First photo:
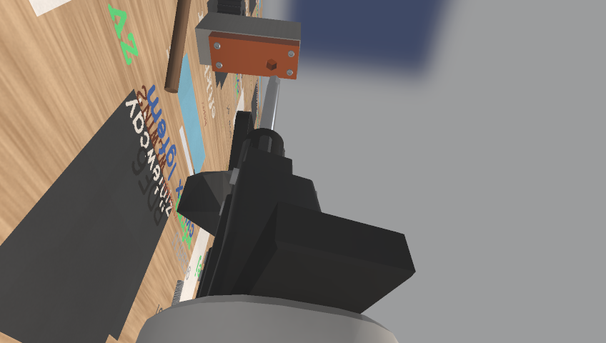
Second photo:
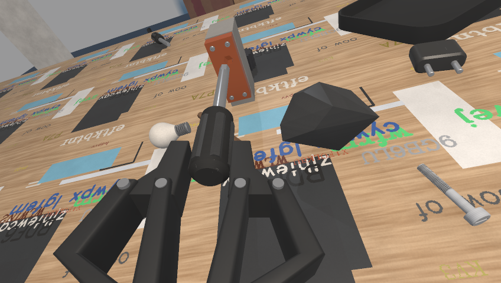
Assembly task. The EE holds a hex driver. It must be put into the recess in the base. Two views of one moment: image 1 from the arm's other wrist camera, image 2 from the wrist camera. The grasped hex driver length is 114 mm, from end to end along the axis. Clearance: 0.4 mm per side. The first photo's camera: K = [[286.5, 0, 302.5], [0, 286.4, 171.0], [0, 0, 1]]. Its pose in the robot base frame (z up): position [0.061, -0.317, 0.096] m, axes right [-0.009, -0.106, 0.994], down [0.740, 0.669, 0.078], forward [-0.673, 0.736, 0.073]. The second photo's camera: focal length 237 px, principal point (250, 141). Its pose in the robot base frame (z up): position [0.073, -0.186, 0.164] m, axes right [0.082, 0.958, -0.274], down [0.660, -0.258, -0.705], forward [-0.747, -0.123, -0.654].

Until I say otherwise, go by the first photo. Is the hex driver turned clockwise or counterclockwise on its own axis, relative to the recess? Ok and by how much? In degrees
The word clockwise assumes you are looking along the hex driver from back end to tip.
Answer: 16° clockwise
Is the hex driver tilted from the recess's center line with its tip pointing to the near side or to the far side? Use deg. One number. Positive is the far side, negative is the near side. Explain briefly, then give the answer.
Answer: Tip at (274, 80)
50 mm back along its center line: (267, 122)
If it were straight, that would be at (267, 122)
The difference has a component of 0.3 px to the far side
At about 1.52 px/mm, that's 0.3 / 1.52 = 0.2 mm
Its back end leans asin(0.2 / 50) = 0° that way
So: 0
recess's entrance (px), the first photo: (271, 64)
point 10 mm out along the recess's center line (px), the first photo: (270, 70)
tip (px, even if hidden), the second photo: (224, 68)
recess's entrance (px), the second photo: (228, 60)
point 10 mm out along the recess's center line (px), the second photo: (227, 64)
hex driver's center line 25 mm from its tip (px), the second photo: (222, 83)
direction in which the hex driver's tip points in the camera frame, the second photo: [-0.01, -0.68, 0.74]
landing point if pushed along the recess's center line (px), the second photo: (226, 55)
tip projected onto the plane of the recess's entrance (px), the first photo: (276, 65)
